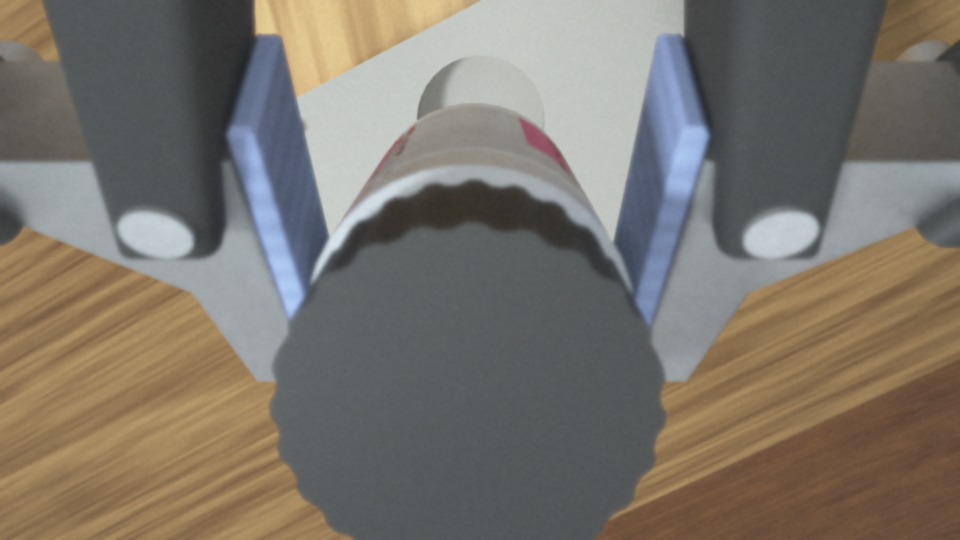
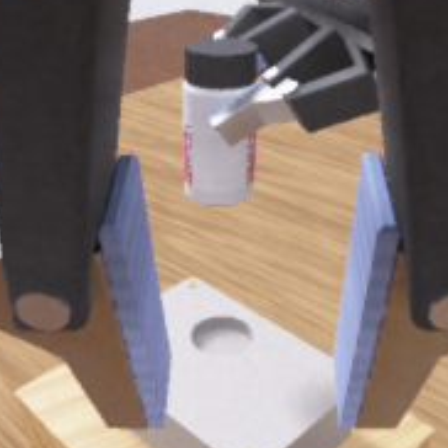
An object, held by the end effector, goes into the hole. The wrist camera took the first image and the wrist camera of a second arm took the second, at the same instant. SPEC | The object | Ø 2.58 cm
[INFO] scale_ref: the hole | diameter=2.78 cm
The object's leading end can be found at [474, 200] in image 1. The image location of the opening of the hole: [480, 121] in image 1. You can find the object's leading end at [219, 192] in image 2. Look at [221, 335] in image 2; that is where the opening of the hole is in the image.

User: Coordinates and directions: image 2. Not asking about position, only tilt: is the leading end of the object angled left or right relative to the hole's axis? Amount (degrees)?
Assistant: 0°

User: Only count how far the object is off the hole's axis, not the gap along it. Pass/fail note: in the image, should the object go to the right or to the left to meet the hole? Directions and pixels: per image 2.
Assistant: To the right

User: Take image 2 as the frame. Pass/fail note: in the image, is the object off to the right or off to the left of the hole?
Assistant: Off to the left

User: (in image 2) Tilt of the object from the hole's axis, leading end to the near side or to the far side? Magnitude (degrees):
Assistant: 1° to the far side

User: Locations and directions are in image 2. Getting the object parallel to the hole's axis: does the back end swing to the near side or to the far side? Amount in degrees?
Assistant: 1° to the far side

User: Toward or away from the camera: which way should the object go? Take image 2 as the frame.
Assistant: Away from the camera

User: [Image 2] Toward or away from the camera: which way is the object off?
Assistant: Toward the camera
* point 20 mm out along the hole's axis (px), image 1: [478, 135]
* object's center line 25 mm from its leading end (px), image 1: [472, 258]
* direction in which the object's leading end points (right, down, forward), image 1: [0.00, -0.32, 0.95]
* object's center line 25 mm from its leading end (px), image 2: [220, 131]
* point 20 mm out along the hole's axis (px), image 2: [221, 298]
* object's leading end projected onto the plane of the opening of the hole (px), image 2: [220, 336]
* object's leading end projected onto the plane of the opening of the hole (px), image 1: [483, 126]

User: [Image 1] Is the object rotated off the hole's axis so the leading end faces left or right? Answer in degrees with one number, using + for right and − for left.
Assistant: -1
